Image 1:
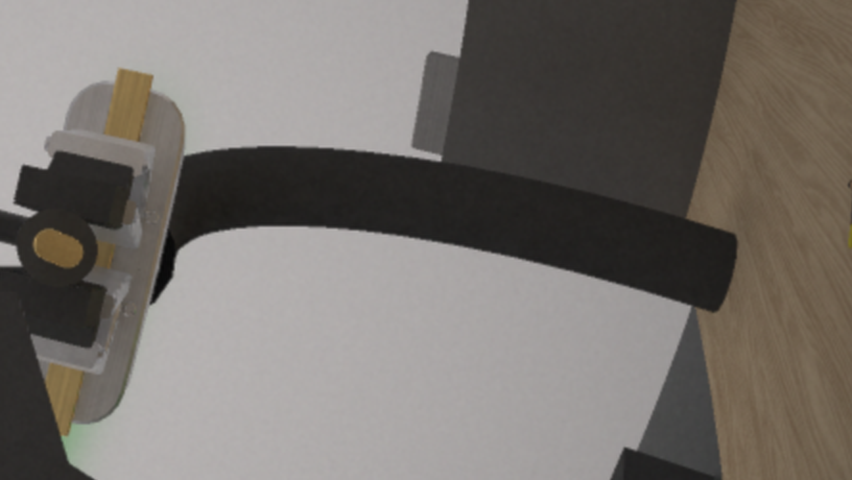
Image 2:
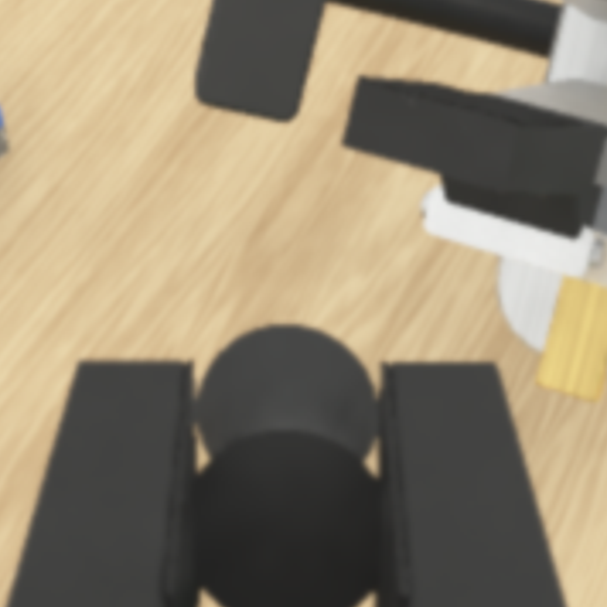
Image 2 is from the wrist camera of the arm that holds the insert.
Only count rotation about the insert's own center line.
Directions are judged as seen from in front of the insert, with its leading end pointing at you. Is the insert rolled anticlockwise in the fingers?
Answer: No
